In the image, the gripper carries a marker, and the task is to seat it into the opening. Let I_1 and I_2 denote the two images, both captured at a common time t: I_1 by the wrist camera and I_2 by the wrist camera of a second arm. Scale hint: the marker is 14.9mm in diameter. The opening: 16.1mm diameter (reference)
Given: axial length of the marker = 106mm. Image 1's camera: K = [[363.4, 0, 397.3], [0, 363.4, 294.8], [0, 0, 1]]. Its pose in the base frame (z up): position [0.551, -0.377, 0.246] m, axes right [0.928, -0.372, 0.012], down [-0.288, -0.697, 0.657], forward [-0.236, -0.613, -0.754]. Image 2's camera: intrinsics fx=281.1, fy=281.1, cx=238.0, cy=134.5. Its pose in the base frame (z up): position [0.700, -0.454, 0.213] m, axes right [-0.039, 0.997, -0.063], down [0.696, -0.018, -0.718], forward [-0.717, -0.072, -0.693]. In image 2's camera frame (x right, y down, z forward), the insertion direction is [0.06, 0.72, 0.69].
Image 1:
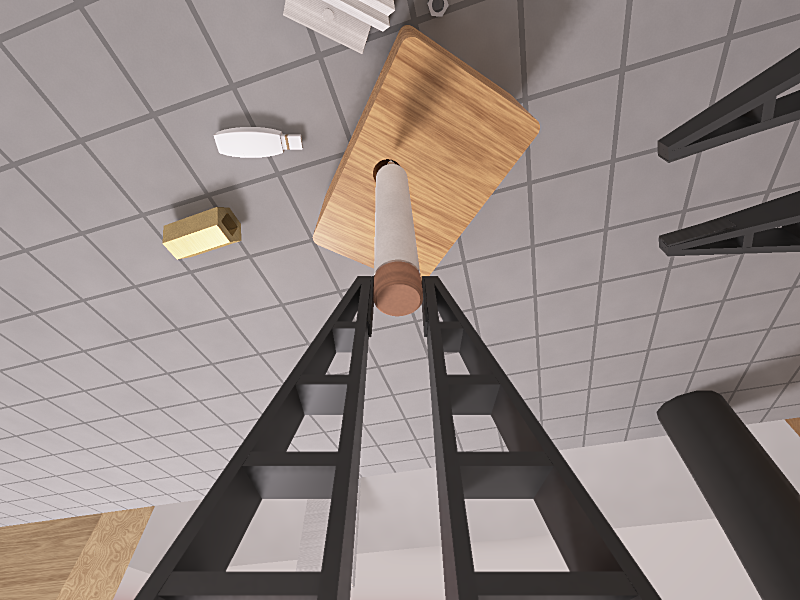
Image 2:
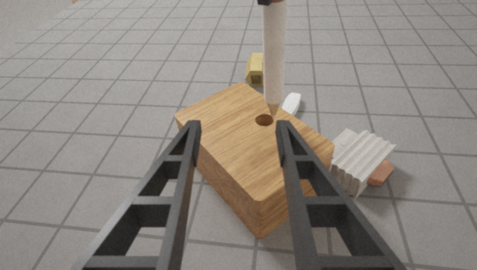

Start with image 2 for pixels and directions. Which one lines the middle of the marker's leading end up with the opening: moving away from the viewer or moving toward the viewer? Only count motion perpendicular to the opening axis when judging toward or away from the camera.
away
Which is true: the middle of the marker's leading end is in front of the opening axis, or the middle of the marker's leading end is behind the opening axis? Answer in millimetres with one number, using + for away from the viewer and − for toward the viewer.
-4.4
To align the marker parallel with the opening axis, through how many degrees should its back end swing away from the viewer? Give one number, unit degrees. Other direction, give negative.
1
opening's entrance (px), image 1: (387, 174)
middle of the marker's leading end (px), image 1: (390, 162)
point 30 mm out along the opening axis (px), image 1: (387, 199)
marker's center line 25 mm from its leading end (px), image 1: (391, 183)
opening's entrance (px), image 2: (264, 120)
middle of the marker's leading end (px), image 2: (273, 118)
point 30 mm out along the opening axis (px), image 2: (264, 90)
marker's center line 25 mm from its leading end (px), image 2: (273, 94)
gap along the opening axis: 5.4 mm
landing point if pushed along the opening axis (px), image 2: (273, 123)
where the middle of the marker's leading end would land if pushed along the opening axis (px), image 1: (390, 158)
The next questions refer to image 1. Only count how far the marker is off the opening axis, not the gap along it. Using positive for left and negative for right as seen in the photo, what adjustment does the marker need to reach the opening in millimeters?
+1.5 mm
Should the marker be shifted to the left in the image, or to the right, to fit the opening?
It should be shifted to the left.
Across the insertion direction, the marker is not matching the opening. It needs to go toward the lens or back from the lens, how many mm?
Back from the lens, 8.6 mm.
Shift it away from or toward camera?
Away
